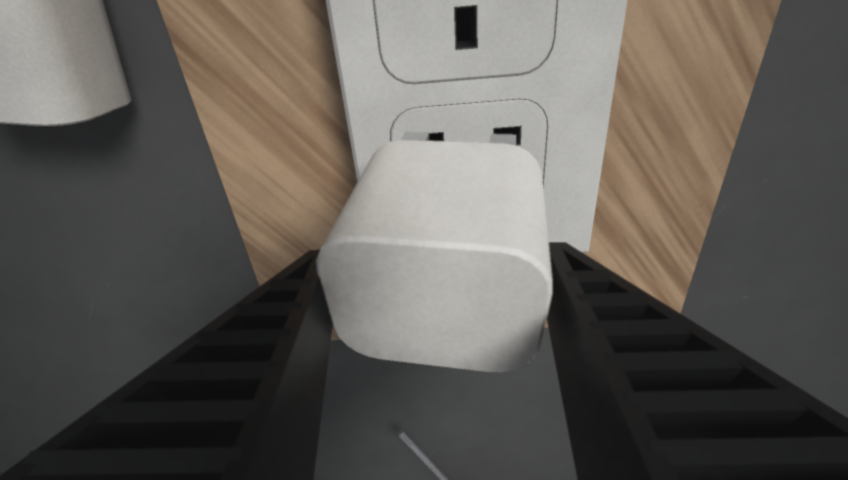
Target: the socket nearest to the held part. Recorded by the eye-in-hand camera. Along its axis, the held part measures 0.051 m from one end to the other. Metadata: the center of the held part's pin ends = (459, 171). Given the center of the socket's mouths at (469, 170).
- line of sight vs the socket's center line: 23°
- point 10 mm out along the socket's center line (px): (472, 184)
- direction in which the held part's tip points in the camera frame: [0.17, -0.63, 0.76]

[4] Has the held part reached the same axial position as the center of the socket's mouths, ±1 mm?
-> no
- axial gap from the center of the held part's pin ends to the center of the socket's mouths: 10.1 mm
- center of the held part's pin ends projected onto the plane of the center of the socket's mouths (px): (456, 158)

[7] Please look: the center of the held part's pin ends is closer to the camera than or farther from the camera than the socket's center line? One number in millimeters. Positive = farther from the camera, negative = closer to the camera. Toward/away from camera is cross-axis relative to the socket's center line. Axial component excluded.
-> -4.7

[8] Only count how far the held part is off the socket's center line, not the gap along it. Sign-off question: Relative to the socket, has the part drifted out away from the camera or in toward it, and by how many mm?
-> In toward the camera, 4.7 mm

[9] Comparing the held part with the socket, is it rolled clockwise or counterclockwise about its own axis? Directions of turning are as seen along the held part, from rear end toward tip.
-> clockwise

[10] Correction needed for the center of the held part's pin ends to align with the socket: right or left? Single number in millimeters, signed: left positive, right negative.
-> -2.8

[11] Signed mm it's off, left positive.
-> 2.8 mm

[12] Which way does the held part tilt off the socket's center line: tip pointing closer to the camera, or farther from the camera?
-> closer

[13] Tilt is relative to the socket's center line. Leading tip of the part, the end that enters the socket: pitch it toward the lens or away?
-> Away
